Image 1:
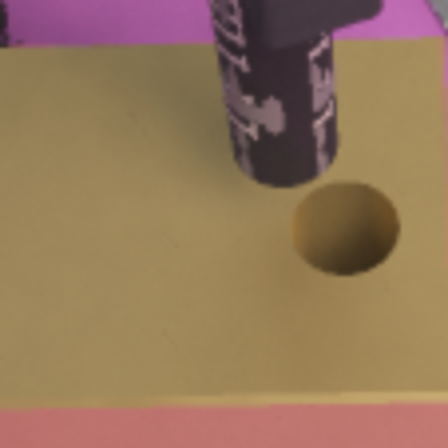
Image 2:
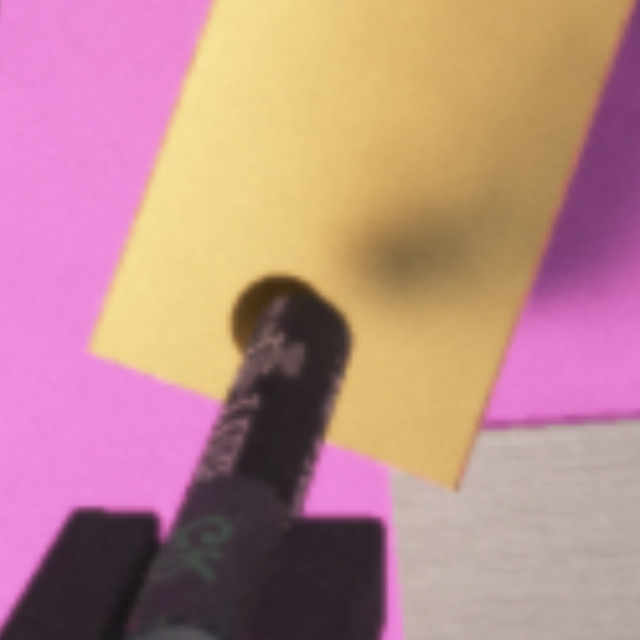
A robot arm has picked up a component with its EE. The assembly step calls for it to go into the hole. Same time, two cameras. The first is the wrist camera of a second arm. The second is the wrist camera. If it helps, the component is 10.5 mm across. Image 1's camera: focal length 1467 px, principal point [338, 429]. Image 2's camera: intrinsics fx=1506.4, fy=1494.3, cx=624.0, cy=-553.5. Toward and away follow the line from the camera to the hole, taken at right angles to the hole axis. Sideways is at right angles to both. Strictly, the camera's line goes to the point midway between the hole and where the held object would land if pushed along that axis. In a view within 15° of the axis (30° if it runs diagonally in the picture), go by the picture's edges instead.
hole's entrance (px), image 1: [344, 227]
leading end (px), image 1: [285, 146]
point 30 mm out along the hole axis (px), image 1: [334, 37]
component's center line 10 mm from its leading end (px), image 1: [278, 80]
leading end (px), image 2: [303, 340]
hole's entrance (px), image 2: [280, 324]
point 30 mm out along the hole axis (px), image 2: [196, 514]
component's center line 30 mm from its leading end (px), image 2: [226, 551]
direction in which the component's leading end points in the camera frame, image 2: [0.01, 0.00, 1.00]
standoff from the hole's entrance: 10 mm
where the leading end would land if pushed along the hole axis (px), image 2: [325, 288]
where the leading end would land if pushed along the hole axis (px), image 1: [291, 201]
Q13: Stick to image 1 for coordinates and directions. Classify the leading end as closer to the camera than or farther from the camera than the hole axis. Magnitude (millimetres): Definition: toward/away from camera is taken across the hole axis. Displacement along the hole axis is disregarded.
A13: farther, 4 mm
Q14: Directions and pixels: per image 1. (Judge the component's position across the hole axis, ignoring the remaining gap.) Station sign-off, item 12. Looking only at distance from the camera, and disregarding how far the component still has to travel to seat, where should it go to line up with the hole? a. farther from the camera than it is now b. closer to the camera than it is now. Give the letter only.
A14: b
